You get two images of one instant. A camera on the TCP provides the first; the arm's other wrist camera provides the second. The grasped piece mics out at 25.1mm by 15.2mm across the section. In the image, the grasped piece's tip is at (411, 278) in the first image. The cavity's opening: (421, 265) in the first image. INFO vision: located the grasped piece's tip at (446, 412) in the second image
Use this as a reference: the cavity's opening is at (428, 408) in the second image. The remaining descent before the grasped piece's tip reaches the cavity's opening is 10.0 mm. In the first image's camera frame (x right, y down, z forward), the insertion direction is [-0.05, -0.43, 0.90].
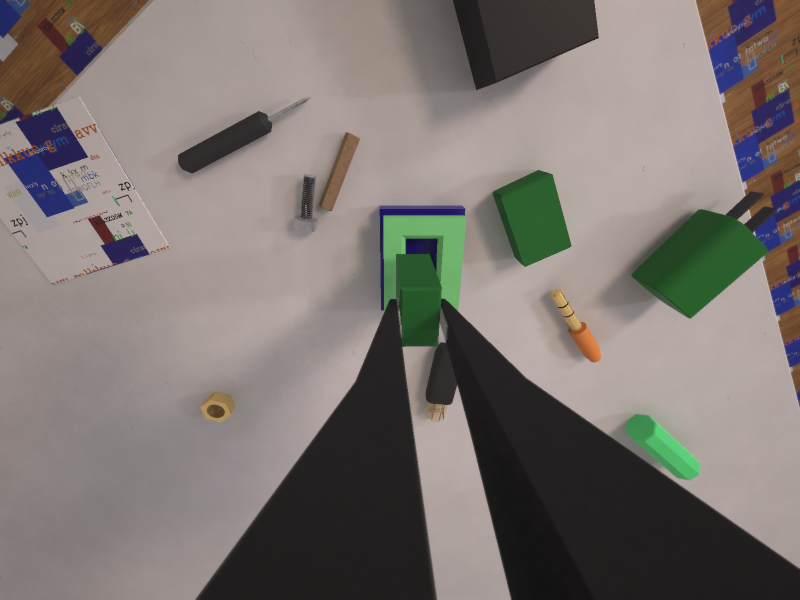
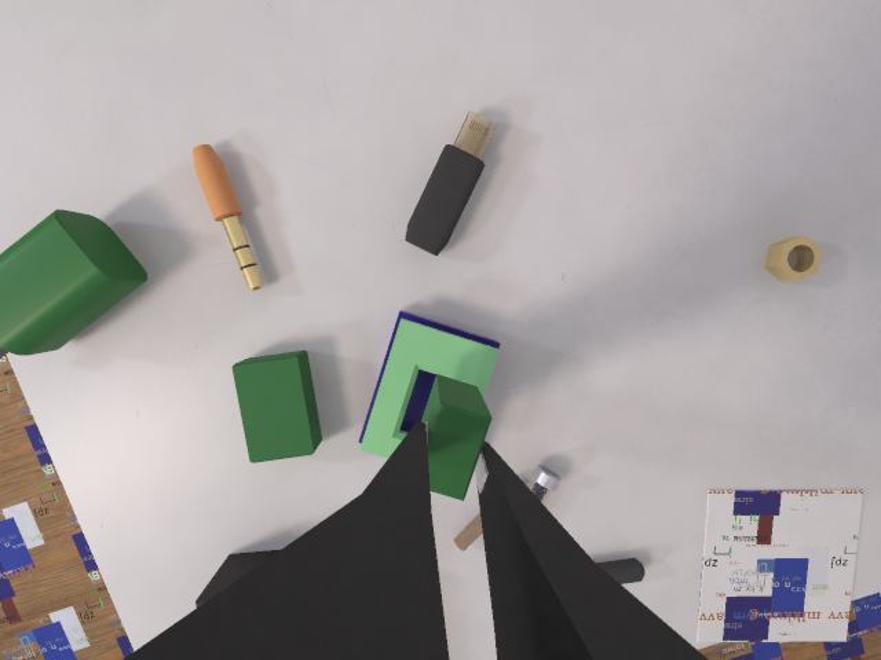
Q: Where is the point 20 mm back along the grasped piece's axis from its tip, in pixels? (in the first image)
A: (415, 296)
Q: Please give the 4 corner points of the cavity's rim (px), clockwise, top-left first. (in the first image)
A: (405, 239), (439, 239), (436, 289), (405, 289)
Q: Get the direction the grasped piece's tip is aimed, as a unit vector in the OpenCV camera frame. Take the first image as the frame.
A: [-0.05, -0.43, 0.90]
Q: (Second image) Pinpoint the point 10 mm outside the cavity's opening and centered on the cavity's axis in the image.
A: (428, 415)
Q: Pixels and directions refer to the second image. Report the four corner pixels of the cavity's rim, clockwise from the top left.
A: (419, 370), (459, 382), (438, 445), (398, 433)
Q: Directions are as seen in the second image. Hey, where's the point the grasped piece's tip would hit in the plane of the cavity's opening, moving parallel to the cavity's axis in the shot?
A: (445, 405)
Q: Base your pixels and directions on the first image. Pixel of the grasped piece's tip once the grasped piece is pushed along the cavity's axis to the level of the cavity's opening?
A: (410, 271)
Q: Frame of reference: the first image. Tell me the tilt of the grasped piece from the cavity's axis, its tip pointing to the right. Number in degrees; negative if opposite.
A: 0
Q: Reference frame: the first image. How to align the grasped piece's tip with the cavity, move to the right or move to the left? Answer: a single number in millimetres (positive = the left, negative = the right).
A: -6.1
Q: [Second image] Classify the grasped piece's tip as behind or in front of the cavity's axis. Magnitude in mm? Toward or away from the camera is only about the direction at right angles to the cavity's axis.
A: in front, 0.7 mm
